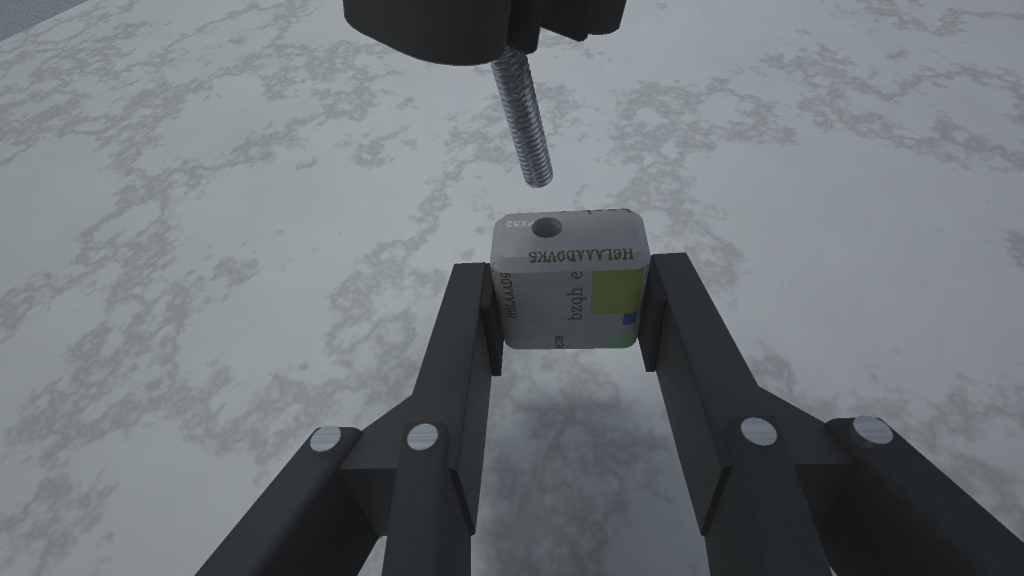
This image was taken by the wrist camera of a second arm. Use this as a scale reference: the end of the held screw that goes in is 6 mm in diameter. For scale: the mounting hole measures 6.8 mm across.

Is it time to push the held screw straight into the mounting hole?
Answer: Not yet. Swing the held screw's rear end 8° right and 10° away from the camera, pivoting on its tip. Shift the held screw 1.0 mm right and 0.9 mm toward the camera. Then guide it straight in.
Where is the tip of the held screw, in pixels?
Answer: [539, 177]
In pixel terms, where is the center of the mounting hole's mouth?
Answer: [546, 227]
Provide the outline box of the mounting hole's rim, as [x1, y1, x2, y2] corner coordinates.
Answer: [531, 217, 562, 237]
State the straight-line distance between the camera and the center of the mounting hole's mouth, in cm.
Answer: 10.3 cm
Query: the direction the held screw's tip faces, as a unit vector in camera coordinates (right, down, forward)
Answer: [0.23, 0.52, 0.82]
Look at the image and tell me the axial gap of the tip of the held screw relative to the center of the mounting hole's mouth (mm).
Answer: 12.2
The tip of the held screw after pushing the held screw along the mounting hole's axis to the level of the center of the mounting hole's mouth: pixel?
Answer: [542, 225]
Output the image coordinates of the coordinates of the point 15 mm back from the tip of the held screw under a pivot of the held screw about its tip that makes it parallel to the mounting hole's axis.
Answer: [534, 106]
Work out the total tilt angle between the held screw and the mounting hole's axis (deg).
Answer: 13
